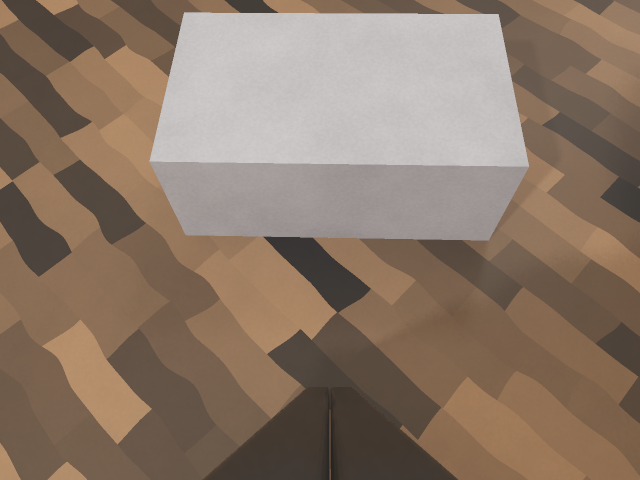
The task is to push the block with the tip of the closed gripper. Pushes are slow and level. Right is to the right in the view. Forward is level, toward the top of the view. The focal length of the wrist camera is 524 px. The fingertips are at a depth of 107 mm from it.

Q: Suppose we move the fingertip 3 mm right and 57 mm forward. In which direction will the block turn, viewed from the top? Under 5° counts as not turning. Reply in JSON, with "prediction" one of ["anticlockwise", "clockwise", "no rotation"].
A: {"prediction": "no rotation"}
